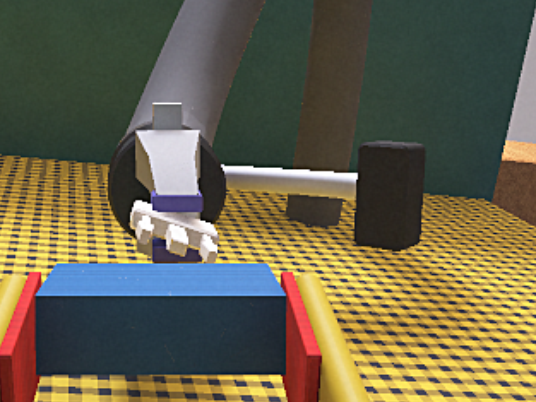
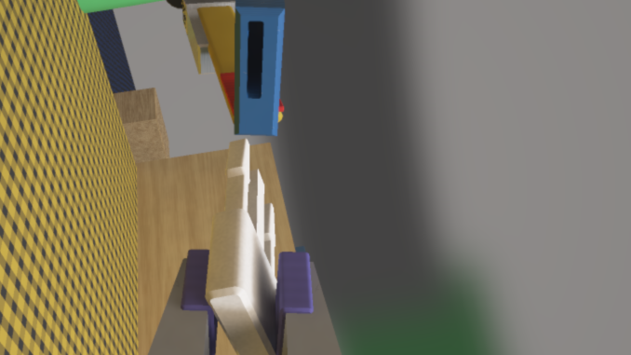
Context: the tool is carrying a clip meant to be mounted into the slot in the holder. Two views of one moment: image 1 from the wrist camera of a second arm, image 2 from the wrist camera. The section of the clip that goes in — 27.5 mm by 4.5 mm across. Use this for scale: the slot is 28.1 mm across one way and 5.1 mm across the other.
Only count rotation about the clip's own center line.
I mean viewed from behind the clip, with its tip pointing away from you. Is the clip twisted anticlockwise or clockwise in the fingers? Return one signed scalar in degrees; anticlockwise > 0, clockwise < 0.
18.3
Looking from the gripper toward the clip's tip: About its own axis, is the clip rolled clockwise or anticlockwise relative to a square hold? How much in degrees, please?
18.3° anticlockwise
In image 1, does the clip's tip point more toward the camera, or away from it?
toward
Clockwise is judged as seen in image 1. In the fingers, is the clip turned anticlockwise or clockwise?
clockwise
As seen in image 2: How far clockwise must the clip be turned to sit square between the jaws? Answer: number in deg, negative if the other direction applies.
18.3
